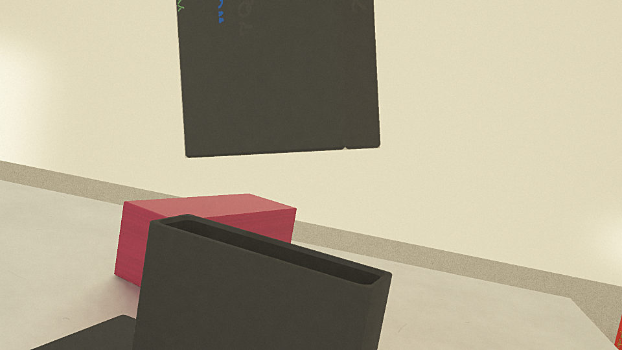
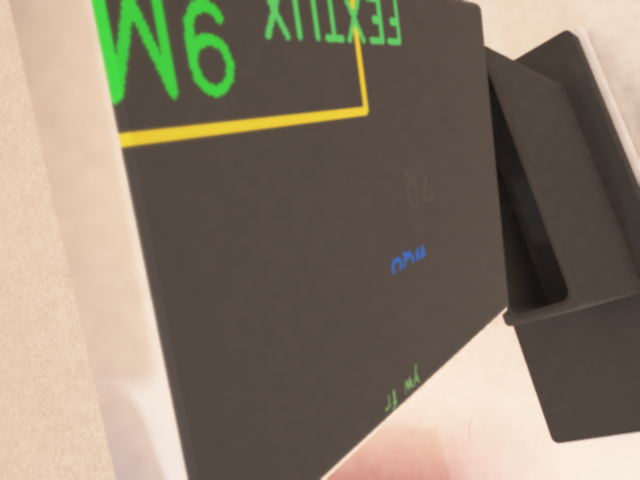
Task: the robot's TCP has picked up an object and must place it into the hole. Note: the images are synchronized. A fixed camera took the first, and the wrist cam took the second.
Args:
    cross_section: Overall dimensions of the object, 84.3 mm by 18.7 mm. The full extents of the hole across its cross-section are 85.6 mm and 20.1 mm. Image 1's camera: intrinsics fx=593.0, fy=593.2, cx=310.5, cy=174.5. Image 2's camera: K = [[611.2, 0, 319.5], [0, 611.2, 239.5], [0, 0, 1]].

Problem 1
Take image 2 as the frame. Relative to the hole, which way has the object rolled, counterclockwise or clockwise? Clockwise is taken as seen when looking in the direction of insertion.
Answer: Clockwise
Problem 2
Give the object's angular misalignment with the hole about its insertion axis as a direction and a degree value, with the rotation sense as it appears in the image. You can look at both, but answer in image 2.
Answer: clockwise 20 deg
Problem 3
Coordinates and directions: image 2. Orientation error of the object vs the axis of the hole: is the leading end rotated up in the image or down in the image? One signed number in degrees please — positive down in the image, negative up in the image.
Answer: -12
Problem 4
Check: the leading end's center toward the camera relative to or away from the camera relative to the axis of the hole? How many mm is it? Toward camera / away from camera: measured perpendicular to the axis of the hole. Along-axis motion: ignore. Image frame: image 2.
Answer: Toward, 7 mm
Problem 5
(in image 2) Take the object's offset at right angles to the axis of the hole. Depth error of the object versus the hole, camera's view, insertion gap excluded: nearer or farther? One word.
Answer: nearer
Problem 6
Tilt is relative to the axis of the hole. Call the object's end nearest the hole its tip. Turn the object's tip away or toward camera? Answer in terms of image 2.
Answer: toward
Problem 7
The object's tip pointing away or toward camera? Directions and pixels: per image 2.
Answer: away
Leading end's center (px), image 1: (272, 153)
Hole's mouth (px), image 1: (267, 246)
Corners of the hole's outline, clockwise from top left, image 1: (159, 221), (189, 215), (383, 272), (365, 284)
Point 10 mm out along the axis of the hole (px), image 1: (272, 220)
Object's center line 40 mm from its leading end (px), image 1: (266, 39)
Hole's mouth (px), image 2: (495, 184)
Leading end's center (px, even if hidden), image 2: (464, 165)
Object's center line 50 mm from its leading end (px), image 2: (373, 195)
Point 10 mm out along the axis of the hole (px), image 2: (481, 181)
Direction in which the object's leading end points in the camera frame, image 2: [0.58, -0.23, 0.78]
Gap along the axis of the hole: 35 mm
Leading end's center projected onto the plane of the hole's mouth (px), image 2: (517, 175)
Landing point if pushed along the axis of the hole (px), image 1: (256, 249)
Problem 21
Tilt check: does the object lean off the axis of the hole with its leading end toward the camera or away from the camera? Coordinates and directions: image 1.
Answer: Toward
